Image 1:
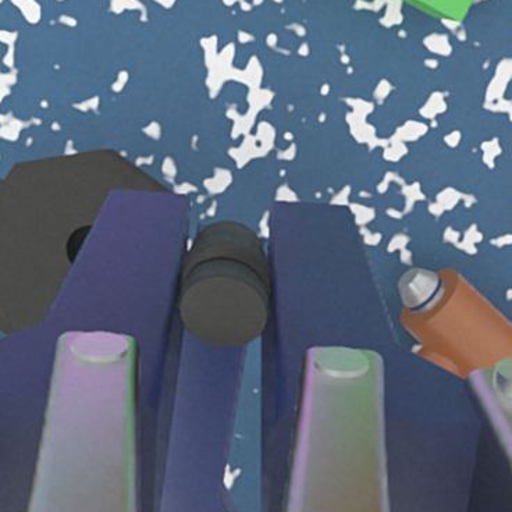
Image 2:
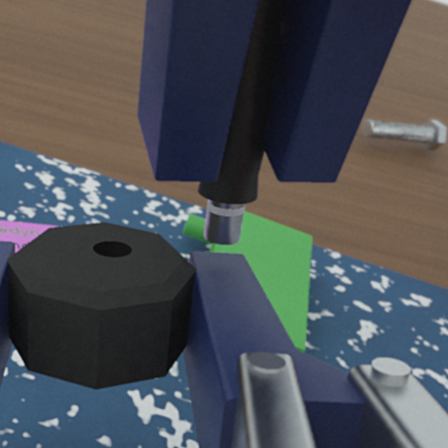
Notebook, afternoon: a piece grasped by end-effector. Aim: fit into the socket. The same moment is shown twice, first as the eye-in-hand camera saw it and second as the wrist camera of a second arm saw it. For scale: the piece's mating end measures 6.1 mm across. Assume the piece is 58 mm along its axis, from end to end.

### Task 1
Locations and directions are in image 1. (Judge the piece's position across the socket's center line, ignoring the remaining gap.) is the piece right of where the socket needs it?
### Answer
yes

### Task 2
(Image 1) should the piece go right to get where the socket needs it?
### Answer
no

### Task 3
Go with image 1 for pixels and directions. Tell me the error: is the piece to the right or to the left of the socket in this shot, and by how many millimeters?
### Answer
To the right, 18.7 millimeters
